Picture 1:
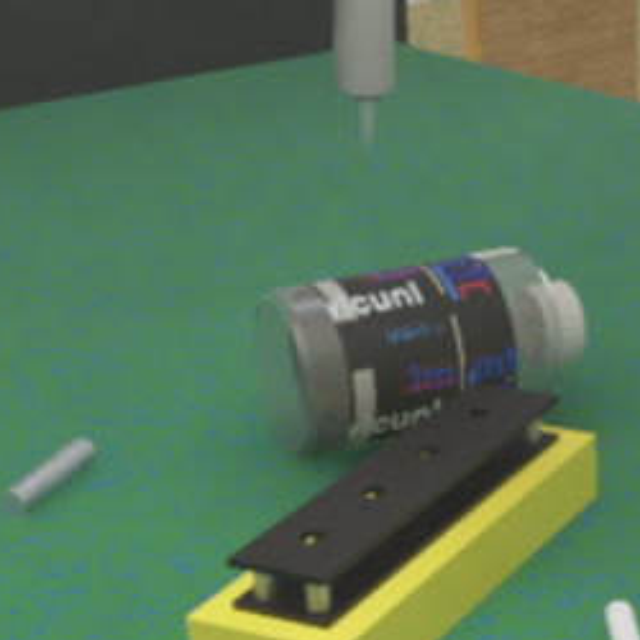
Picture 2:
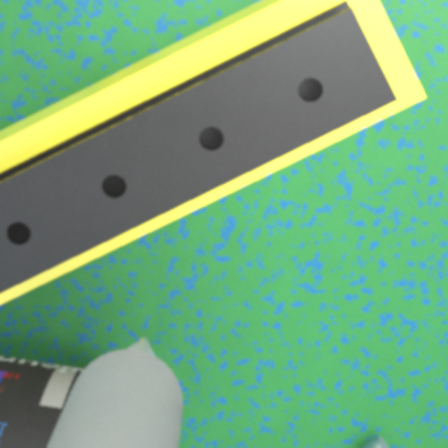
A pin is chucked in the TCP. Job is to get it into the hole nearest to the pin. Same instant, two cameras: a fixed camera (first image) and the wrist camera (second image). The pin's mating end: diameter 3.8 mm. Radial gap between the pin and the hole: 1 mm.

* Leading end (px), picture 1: x=364, y=159
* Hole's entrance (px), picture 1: x=374, y=491
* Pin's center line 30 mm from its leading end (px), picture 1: x=364, y=20
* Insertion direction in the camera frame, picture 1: [0.04, 0.89, 0.46]
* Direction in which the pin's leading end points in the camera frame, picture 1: [-0.03, 0.78, 0.63]
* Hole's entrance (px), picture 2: x=211, y=138
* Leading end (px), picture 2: x=144, y=339
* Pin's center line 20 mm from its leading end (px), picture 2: x=121, y=424
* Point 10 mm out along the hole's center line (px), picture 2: x=207, y=154
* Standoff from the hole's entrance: 75.4 mm
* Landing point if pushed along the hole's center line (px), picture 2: x=199, y=136
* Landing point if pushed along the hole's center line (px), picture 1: x=385, y=489

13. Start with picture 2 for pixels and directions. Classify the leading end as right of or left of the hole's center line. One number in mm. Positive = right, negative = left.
-2.8

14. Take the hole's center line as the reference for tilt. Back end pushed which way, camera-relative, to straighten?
Away from the camera.

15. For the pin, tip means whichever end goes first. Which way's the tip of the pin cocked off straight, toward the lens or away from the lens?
Away
